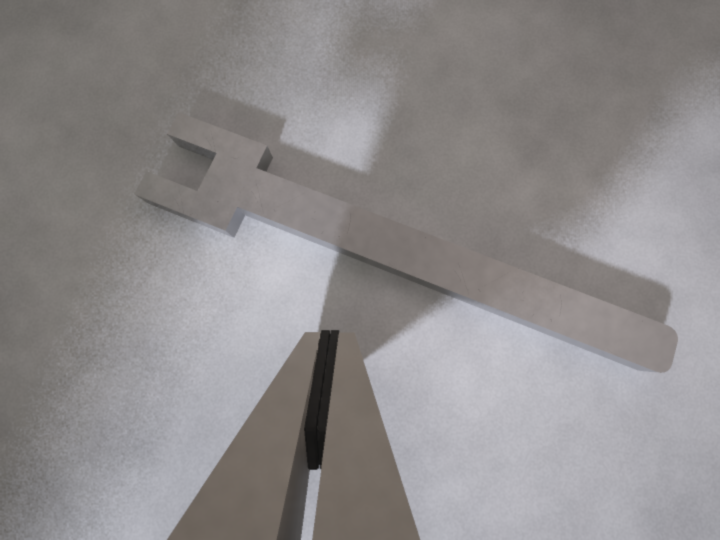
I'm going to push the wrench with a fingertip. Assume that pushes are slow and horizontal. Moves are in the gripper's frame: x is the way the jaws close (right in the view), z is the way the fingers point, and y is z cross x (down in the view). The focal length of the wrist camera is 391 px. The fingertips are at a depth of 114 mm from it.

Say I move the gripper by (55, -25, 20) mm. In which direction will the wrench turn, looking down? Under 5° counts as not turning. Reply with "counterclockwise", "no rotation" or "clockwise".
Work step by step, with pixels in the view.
The push goes from (331, 347) to (513, 243).
In the view, it goes mostly right.
The center of mass is at (376, 241).
The push's line passes below the center of mass.
Pushing right, below the center of mass, turns it counterclockwise.
Answer: counterclockwise
